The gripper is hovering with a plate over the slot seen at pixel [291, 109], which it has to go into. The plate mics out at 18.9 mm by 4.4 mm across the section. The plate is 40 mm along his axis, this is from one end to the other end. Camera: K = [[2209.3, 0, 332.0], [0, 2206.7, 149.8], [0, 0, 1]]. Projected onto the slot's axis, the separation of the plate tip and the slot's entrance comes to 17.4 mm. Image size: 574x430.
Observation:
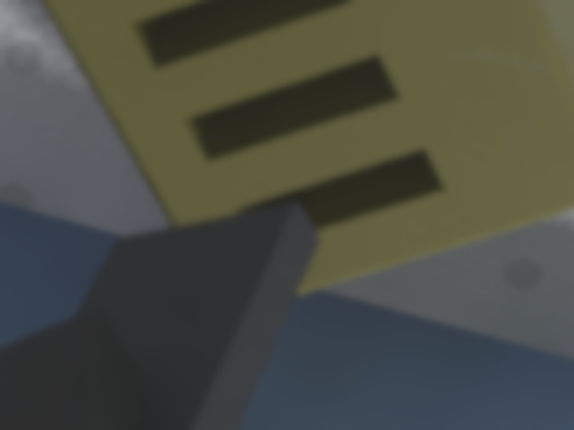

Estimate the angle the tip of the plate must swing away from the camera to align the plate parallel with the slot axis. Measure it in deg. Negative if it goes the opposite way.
+8
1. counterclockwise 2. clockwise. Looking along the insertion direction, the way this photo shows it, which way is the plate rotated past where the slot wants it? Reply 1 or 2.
1
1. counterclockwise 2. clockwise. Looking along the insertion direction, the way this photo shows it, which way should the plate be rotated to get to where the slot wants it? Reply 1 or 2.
2
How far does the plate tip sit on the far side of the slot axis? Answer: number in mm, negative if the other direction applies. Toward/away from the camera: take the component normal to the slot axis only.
+3
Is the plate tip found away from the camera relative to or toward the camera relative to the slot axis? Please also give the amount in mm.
away, 3 mm
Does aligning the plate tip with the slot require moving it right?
yes
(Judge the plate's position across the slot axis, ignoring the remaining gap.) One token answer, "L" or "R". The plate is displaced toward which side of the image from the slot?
L
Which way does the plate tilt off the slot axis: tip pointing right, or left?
right
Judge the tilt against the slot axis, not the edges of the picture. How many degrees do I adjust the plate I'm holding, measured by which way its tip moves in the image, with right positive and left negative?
-13°
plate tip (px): [217, 237]
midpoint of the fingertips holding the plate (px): [106, 415]
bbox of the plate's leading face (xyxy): [117, 199, 321, 272]
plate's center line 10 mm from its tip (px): [179, 316]
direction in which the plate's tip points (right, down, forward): [0.29, -0.63, 0.72]
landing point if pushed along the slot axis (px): [234, 124]
